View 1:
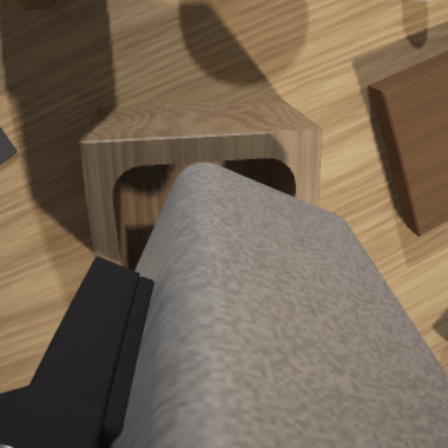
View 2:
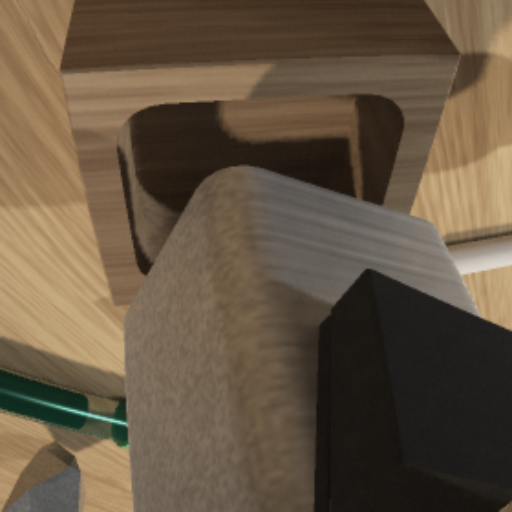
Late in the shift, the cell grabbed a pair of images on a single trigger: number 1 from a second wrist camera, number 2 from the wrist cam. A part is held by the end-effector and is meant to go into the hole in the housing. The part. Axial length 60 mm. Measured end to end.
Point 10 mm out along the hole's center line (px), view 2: (271, 256)
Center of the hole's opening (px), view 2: (260, 202)
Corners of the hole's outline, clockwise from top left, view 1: (109, 167), (296, 155), (291, 305), (130, 321)
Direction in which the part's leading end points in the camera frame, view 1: [-0.13, -0.23, 0.96]
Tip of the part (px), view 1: (237, 268)
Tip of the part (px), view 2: (279, 286)

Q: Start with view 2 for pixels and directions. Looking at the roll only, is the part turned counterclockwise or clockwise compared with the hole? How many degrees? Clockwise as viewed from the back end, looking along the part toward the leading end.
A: Clockwise, 26°

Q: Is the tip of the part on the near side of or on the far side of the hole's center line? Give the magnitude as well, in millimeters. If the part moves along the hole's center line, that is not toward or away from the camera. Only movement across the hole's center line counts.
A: Far side, 4.5 mm
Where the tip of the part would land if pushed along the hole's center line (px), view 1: (227, 240)
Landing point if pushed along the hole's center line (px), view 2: (265, 221)
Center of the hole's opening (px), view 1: (208, 245)
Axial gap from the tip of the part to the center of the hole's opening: 12.2 mm

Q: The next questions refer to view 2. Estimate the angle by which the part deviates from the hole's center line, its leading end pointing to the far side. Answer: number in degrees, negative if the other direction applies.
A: 6

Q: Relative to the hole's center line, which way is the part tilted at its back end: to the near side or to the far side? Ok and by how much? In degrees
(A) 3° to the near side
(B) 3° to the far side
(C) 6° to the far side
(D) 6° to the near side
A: D
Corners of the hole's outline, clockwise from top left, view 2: (110, 106), (413, 91), (365, 265), (141, 287)
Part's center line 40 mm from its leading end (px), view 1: (263, 427)

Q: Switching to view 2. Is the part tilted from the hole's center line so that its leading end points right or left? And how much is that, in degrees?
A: Left, 1°

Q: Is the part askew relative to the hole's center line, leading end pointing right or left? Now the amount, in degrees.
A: Left, 1°
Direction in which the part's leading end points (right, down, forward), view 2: [-0.24, -0.59, 0.77]
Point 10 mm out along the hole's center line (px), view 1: (214, 269)
